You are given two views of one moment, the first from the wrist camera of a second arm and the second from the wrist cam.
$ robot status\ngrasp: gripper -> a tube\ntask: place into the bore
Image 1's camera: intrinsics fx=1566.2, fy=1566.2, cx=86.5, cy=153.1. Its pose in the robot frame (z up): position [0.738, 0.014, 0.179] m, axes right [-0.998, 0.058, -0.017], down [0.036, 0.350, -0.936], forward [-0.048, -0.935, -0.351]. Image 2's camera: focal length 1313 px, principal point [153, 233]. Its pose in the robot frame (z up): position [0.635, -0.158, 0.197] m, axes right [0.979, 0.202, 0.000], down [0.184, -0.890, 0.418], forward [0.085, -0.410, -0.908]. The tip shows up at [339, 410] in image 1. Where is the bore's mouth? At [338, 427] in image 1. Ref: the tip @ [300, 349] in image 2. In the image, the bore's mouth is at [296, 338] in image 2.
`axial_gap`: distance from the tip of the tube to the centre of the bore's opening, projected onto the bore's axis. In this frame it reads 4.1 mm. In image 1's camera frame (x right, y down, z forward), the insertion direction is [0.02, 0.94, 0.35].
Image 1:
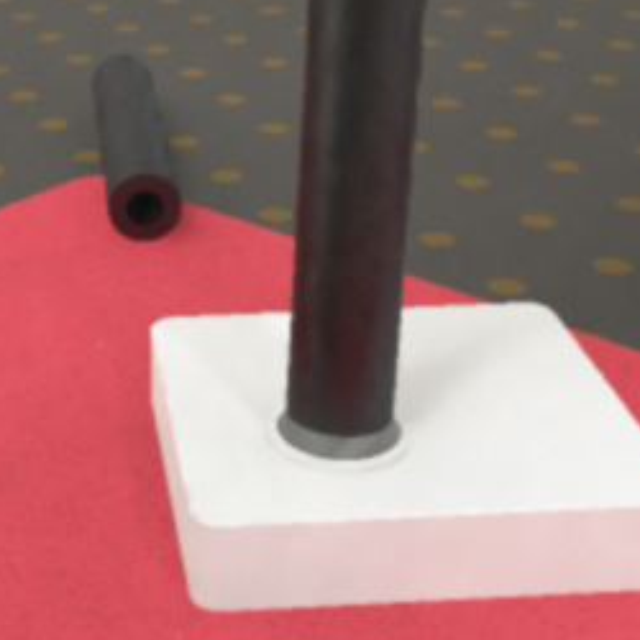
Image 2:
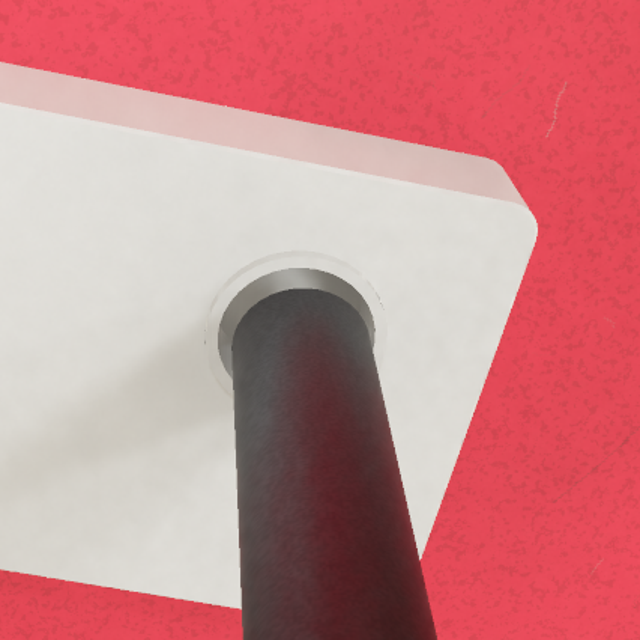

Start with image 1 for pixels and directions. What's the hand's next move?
Swing the tube's back end 2° toward the camera, pivoting on its tip. Then push it straight in.
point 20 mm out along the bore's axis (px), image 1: [342, 336]
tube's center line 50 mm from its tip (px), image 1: [355, 167]
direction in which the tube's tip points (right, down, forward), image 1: [-0.01, 0.95, 0.32]
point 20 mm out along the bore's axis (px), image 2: [310, 408]
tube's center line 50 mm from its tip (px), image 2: [329, 571]
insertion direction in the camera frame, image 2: [0.00, -0.42, 0.91]
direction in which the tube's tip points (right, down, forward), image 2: [0.03, -0.44, 0.90]
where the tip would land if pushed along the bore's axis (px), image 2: [298, 335]
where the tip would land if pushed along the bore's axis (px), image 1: [338, 429]
